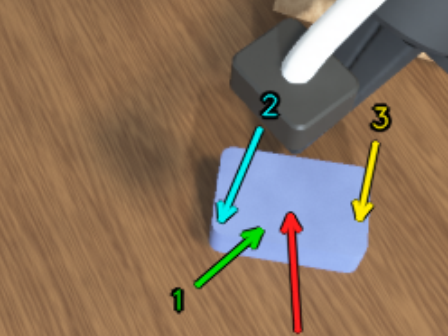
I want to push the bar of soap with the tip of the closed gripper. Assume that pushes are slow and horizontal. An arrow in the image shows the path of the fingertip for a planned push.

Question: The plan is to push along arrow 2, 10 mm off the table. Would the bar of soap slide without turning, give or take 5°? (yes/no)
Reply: no
